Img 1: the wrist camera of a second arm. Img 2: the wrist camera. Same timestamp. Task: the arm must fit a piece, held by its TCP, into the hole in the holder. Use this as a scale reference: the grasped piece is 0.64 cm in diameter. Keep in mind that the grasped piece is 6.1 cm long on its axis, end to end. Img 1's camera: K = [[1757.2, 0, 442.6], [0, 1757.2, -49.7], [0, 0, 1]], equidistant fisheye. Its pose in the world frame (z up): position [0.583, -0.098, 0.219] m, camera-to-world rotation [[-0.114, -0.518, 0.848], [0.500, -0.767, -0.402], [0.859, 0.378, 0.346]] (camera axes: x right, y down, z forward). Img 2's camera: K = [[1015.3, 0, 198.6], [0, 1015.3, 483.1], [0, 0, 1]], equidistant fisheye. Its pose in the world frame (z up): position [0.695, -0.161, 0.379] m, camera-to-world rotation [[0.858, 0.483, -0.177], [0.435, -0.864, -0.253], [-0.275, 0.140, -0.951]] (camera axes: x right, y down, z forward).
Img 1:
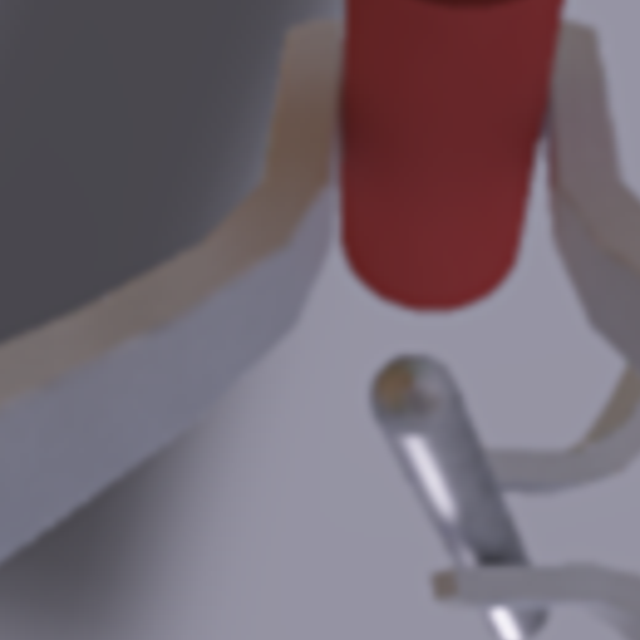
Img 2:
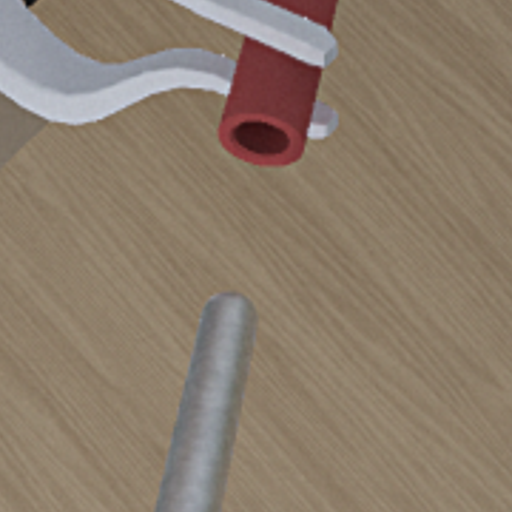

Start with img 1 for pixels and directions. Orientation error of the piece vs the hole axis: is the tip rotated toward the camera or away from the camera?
Toward

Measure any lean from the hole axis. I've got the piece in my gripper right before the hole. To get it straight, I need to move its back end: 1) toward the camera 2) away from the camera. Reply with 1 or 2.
1

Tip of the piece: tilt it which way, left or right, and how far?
12° to the right

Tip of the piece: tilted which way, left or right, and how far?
12° to the left

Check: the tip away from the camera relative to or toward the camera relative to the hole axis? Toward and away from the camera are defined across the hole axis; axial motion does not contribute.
Away

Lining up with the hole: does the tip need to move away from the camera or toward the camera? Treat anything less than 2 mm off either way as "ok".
ok

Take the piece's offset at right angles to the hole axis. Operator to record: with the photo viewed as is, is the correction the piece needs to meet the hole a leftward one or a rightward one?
Rightward
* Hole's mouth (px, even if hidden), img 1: (430, 233)
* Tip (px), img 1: (406, 380)
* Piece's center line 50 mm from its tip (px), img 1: (502, 580)
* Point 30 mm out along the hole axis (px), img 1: (408, 447)
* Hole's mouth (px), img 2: (260, 140)
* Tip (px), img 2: (234, 298)
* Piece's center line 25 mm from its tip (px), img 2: (192, 490)
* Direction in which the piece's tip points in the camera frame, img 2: [0.18, -0.85, 0.49]
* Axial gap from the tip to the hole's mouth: 22 mm
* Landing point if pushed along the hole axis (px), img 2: (271, 144)
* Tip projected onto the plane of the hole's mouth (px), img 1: (421, 214)

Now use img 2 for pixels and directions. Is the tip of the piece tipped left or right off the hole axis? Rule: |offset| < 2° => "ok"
ok

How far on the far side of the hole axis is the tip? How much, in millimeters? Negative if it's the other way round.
0
